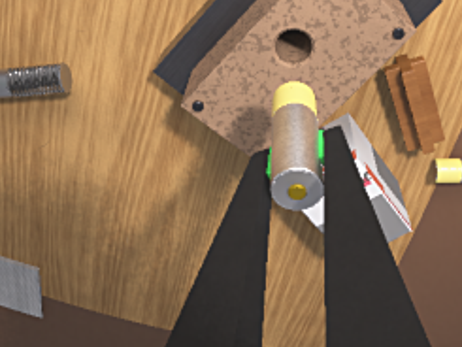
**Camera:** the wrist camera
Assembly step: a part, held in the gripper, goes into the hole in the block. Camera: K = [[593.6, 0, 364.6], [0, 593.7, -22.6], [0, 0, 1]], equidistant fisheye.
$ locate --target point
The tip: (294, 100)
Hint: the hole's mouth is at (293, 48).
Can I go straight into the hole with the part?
Yes. It's lined up and straight, so slide it straight in.
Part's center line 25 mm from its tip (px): (295, 140)
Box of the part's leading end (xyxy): [272, 81, 315, 118]
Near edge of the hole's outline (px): (293, 30)
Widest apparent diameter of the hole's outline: 38 px
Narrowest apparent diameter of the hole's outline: 34 px
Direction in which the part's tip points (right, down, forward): [-0.12, -0.29, 0.95]
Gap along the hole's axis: 43.5 mm
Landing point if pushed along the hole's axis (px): (293, 48)
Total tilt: 0°
